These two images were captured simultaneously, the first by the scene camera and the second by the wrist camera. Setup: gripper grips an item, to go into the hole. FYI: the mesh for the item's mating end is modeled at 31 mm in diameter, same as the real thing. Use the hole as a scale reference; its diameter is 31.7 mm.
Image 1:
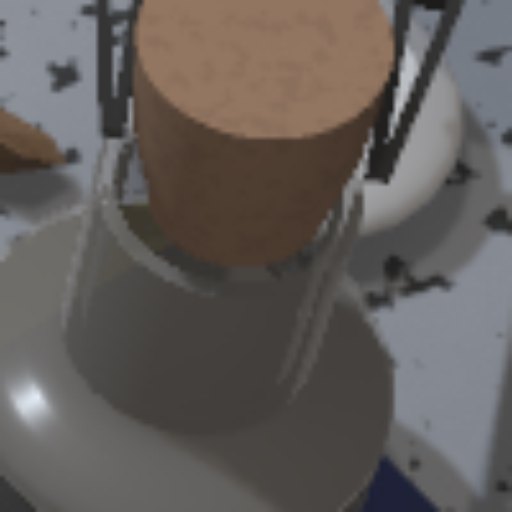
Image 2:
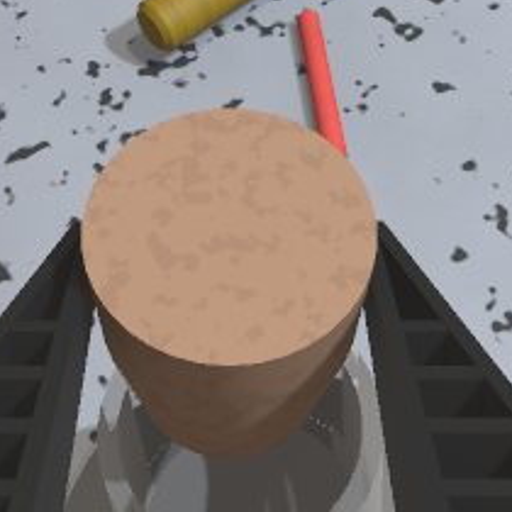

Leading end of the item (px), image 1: (237, 196)
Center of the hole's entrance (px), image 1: (228, 189)
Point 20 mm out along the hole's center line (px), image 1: (254, 99)
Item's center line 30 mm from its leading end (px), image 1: (262, 53)
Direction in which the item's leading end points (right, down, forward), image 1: [0.04, 0.57, 0.82]
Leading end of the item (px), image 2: (229, 365)
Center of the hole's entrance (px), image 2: (239, 422)
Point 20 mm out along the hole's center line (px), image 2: (228, 346)
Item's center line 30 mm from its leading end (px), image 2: (229, 239)
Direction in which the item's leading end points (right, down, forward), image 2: [0.00, 0.72, 0.70]
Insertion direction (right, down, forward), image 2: [0.07, 0.72, 0.69]
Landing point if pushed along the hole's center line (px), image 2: (231, 385)
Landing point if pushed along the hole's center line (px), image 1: (230, 219)
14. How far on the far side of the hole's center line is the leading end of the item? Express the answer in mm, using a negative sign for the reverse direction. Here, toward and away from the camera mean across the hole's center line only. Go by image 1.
-5
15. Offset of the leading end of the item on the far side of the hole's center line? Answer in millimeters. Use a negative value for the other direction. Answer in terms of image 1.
-5
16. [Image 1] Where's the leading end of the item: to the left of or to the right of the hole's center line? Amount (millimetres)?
Right, 1 mm
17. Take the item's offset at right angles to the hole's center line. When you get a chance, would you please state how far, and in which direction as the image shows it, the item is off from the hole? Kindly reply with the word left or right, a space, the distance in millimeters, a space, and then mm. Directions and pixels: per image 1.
right 1 mm
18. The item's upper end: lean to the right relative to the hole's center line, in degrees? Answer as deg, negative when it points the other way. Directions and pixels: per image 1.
-4
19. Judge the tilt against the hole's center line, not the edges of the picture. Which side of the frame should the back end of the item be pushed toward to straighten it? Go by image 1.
Right
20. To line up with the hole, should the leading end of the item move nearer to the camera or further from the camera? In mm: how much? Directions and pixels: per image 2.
Nearer, 5 mm
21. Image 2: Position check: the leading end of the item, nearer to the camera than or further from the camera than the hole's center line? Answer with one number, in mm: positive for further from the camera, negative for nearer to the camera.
5
